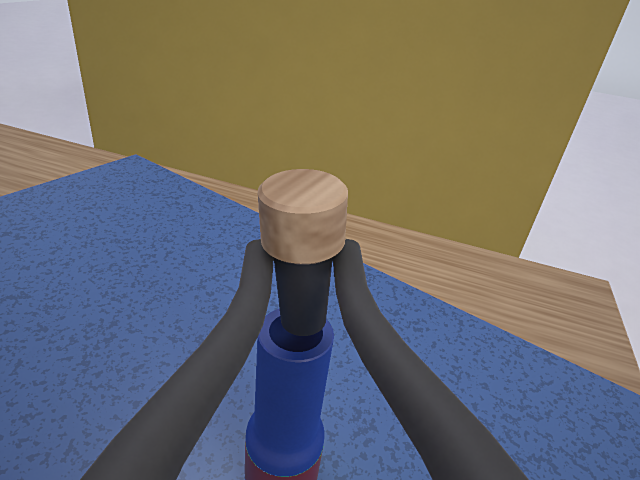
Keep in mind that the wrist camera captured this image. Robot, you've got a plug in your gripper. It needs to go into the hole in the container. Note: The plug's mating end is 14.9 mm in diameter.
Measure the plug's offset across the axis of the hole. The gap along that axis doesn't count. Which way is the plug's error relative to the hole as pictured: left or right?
Right
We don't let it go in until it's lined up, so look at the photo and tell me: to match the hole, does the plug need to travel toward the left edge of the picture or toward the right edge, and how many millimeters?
Toward the left edge, 1.7 mm
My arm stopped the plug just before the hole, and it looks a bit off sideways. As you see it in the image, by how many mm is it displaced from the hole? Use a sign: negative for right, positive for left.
-1.7 mm
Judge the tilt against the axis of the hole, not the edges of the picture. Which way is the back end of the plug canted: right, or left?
It's canted left.
